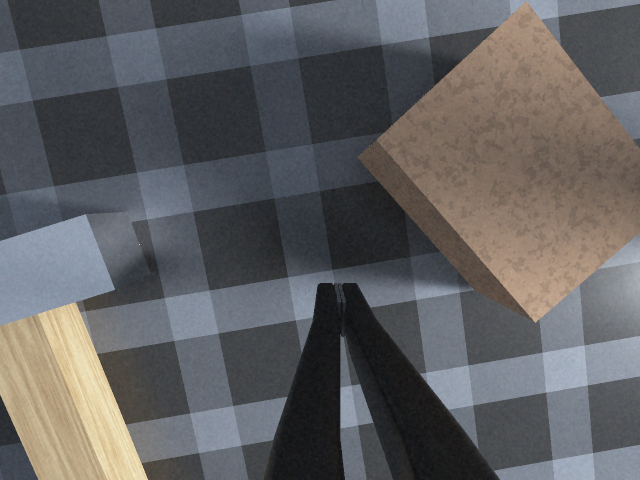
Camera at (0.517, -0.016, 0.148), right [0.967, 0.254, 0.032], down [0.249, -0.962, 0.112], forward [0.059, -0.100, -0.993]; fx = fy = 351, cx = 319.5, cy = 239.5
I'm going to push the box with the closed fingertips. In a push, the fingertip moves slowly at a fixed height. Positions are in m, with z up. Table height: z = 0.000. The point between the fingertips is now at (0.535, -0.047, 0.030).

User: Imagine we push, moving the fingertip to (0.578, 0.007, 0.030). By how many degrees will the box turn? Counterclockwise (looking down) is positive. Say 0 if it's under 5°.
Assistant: 0
